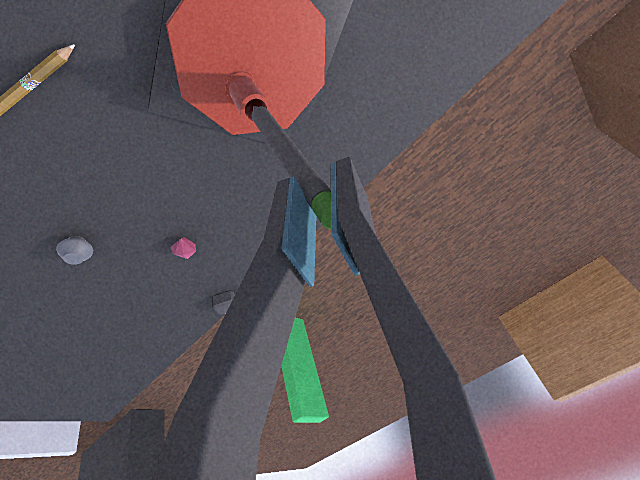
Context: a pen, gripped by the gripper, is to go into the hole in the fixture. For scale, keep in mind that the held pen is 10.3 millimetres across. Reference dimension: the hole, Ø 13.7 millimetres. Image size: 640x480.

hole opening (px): [256, 110]
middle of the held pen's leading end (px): [254, 106]
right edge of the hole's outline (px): [267, 109]
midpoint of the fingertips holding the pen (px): [323, 190]
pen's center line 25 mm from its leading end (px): [265, 122]
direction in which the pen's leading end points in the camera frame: [-0.37, -0.60, 0.71]
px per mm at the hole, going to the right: 1.7
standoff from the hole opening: 1.2 mm
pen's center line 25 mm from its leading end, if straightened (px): [263, 121]
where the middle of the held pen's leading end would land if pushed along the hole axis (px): [253, 106]
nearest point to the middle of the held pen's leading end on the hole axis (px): [256, 110]
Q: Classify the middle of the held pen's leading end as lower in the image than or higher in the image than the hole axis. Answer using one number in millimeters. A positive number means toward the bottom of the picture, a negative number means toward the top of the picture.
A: -2.6
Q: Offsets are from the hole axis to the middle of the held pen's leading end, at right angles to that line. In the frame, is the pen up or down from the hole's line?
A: It's up from the line in the frame.
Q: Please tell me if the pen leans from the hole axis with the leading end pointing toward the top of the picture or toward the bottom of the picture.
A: up
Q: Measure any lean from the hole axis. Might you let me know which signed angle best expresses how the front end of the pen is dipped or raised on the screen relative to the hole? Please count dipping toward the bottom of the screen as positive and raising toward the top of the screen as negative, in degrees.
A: -2°
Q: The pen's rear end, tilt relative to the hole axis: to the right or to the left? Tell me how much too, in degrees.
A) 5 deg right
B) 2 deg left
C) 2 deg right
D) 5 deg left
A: C
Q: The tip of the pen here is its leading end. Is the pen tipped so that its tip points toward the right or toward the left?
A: Its tip points toward the left.
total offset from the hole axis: 2.8 mm
